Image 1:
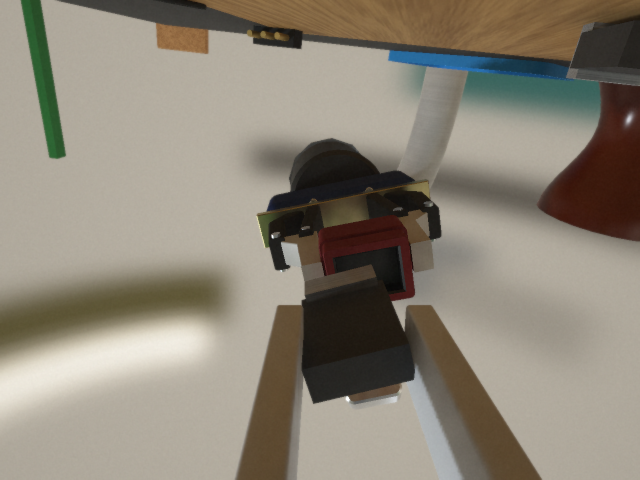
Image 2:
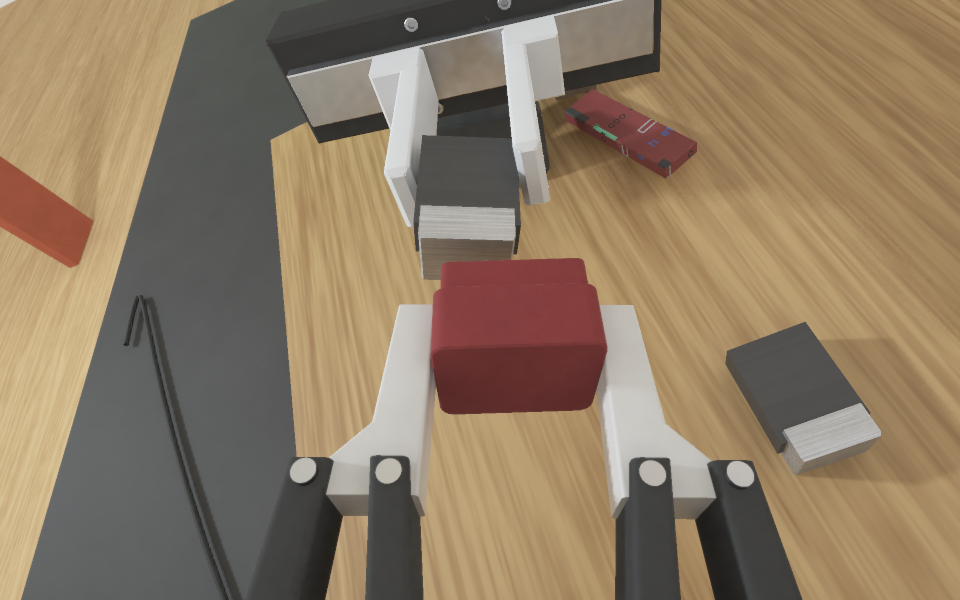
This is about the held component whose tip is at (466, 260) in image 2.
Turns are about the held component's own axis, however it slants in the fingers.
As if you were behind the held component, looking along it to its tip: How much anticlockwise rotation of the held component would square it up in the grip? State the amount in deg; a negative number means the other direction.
-15
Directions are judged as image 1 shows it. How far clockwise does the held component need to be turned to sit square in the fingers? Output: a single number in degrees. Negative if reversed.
15
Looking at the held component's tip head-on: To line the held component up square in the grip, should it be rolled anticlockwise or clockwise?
anticlockwise
